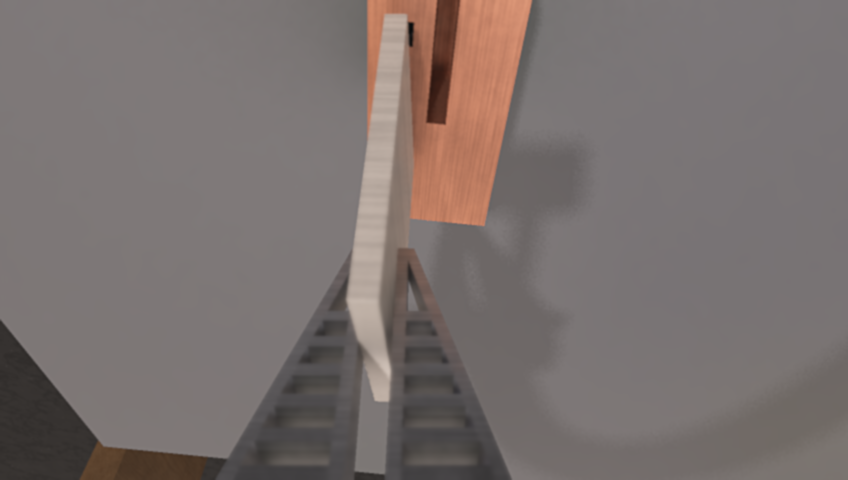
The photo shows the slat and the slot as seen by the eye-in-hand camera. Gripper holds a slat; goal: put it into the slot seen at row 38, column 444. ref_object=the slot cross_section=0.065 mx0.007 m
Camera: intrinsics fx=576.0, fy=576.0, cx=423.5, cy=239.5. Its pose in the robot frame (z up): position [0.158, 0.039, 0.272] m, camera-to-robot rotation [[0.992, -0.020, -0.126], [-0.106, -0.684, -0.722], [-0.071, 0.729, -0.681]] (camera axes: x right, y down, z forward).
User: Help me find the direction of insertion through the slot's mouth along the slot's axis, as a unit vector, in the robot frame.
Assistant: [0.00, 0.00, -1.00]
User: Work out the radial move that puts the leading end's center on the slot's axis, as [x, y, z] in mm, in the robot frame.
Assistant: [15.0, 15.7, 0.0]
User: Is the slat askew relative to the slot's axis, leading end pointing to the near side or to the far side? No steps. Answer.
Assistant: Near side
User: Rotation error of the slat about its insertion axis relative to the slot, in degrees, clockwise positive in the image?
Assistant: -4
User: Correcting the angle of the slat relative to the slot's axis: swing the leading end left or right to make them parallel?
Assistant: Right
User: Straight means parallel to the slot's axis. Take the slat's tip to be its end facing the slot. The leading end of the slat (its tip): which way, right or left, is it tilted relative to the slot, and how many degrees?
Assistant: Left, 3°
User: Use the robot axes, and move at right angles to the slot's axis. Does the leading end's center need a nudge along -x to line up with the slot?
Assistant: No
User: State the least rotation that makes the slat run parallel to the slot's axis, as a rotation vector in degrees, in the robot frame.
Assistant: [-10, 0, 0]
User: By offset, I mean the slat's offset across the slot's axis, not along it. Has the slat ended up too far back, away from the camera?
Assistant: Yes
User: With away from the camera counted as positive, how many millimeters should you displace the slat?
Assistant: -18.7 mm
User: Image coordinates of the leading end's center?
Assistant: (401, 99)
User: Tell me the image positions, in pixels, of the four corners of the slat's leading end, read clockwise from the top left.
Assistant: (384, 13), (407, 13), (414, 164), (397, 164)
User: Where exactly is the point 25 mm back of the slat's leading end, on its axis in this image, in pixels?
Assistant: (395, 158)
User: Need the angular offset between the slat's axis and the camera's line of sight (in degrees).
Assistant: 44°
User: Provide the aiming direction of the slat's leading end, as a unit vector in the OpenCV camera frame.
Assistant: [0.05, -0.84, 0.54]
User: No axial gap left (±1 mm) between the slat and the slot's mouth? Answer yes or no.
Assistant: No
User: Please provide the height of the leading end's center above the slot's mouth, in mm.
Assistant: 8.9 mm
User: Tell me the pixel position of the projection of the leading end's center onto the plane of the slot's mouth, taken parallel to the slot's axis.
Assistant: (404, 84)
